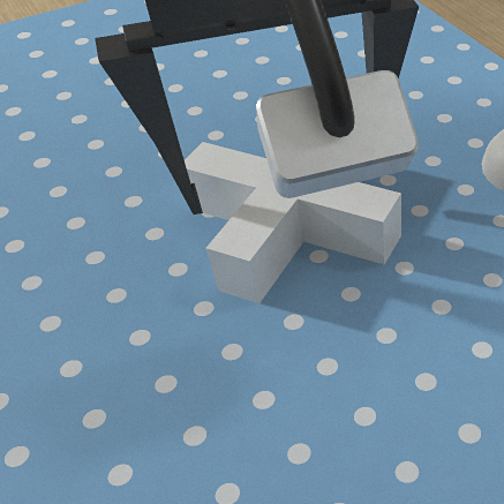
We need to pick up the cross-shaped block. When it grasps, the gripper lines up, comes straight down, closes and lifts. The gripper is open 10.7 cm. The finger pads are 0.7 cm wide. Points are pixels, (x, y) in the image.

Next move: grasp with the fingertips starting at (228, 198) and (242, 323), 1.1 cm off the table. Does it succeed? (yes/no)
no
